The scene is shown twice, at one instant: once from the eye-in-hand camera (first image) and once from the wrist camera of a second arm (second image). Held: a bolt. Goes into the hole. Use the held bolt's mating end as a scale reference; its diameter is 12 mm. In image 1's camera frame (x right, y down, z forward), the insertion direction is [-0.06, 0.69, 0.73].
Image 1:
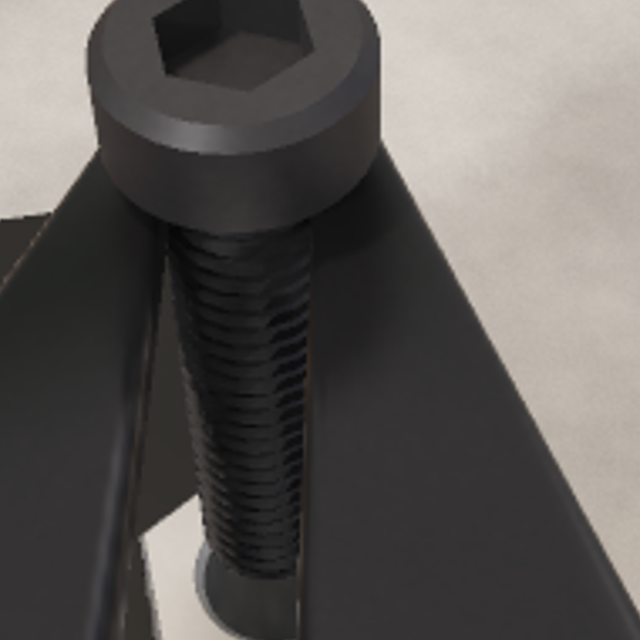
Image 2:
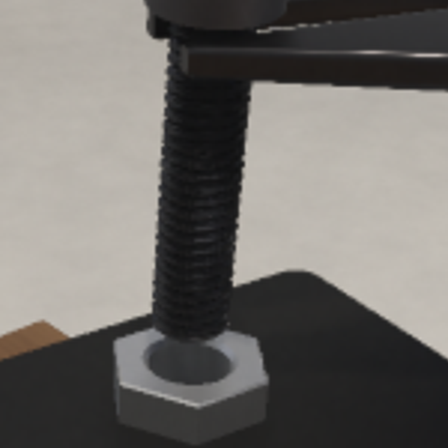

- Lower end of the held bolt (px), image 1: (271, 523)
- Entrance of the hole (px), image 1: (276, 571)
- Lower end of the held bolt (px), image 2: (189, 322)
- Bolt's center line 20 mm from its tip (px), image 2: (199, 202)
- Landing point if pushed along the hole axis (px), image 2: (187, 361)

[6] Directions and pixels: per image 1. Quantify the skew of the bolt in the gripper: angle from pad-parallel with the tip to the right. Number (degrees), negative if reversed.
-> 0
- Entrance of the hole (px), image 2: (190, 359)

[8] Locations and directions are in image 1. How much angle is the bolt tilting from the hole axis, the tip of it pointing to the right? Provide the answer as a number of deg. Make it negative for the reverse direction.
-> 2

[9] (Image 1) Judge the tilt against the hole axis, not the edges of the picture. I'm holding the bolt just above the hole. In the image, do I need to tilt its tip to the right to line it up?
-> No
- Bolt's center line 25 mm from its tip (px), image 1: (257, 347)
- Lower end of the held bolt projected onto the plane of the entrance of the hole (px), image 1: (271, 564)

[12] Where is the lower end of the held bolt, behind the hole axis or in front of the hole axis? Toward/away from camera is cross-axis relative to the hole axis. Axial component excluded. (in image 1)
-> Behind

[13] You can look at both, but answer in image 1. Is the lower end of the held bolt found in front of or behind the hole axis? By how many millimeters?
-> 0.7 mm behind
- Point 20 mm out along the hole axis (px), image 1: (276, 444)
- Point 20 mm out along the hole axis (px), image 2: (197, 241)

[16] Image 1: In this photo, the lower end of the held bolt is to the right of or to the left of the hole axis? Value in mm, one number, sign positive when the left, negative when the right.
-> 0.5

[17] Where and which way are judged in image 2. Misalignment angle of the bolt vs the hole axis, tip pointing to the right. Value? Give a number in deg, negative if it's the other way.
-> -1

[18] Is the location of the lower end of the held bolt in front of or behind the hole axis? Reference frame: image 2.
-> In front
